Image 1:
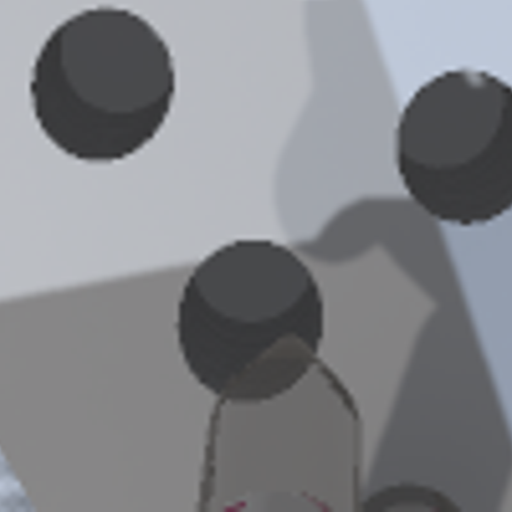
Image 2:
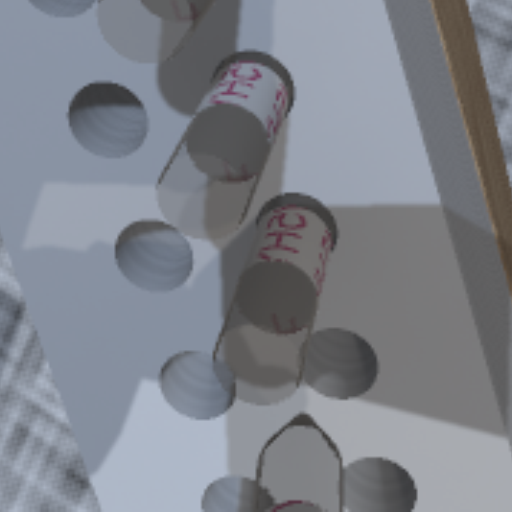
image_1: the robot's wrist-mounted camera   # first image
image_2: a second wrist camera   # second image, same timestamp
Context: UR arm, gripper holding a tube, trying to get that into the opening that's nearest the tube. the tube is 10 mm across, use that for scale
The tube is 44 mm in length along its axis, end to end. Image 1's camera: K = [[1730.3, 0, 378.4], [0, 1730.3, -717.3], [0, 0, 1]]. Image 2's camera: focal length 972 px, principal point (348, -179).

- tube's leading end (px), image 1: (290, 352)
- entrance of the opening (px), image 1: (250, 320)
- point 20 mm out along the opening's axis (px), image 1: (247, 414)
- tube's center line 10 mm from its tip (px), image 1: (284, 445)
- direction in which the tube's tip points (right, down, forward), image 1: [-0.01, 0.02, 1.00]
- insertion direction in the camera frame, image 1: [-0.06, 0.27, 0.96]
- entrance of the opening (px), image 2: (337, 364)
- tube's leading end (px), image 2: (302, 423)
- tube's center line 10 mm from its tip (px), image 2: (299, 474)
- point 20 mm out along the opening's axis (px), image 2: (314, 491)
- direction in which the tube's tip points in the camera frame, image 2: [-0.01, 0.02, 1.00]
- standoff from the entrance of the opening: 0.011 m
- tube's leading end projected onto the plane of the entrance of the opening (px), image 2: (316, 360)
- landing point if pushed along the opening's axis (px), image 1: (288, 307)
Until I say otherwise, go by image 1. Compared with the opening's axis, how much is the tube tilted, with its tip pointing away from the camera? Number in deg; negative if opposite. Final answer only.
-14
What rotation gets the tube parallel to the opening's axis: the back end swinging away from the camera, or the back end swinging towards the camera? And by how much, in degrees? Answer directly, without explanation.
14° towards
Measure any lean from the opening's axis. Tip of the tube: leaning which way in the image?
Right
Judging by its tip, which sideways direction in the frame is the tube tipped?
Right
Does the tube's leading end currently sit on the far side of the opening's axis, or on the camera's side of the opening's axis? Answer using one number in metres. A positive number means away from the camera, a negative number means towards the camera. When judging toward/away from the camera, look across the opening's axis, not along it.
-0.001
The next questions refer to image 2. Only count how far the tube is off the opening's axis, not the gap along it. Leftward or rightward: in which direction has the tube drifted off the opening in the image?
Leftward
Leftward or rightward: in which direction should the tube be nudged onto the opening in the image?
Rightward
